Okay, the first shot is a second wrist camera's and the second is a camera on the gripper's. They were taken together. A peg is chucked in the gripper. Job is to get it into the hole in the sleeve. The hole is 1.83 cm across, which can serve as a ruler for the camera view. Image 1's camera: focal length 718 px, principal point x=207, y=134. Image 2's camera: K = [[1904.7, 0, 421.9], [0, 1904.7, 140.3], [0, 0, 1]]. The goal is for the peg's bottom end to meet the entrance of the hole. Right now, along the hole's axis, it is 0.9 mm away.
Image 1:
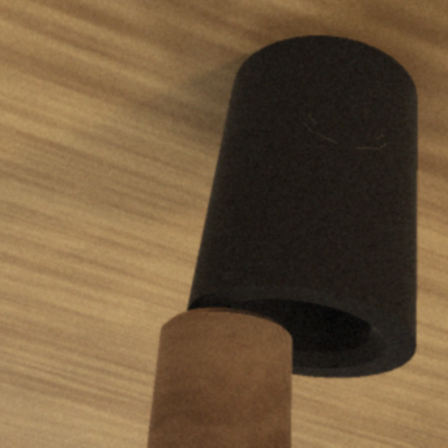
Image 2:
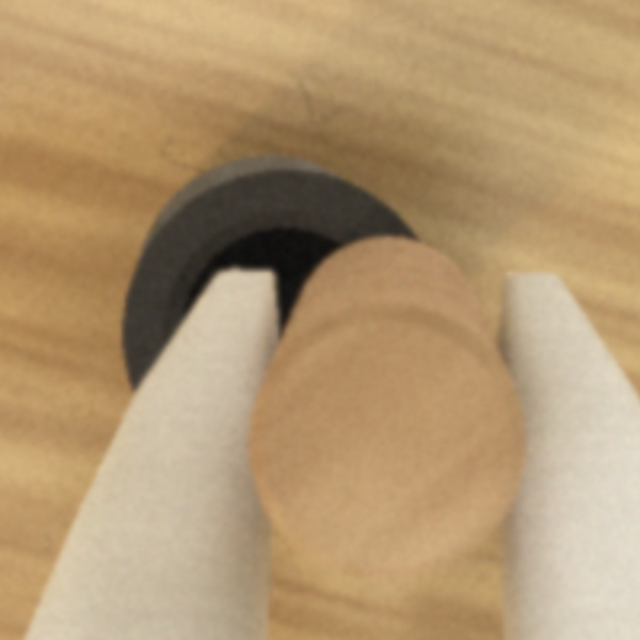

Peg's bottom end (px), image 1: x=226, y=330
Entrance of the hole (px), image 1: x=297, y=336
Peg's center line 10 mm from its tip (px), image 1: x=221, y=412
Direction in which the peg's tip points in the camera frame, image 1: [0.07, -0.81, 0.59]
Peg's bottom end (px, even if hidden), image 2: x=388, y=329
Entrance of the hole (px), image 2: x=285, y=331
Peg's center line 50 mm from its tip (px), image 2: x=387, y=426
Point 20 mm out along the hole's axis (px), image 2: x=298, y=363
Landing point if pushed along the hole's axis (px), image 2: x=387, y=328
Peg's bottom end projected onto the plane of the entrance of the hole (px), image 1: x=227, y=323
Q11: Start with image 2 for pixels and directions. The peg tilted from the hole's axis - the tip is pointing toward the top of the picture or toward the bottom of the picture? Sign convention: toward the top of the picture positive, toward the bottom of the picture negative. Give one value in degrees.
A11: 0
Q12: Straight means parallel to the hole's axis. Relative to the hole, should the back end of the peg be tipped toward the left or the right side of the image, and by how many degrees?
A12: Toward the right side, 6 degrees
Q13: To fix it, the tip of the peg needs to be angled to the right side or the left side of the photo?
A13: It needs to be angled to the left side.
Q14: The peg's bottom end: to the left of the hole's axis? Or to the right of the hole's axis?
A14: Right
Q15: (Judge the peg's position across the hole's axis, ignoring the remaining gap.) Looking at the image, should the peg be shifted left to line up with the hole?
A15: Yes
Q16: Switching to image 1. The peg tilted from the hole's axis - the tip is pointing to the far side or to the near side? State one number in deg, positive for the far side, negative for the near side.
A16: 0
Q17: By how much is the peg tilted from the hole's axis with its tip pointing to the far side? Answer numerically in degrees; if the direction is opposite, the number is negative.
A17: 0
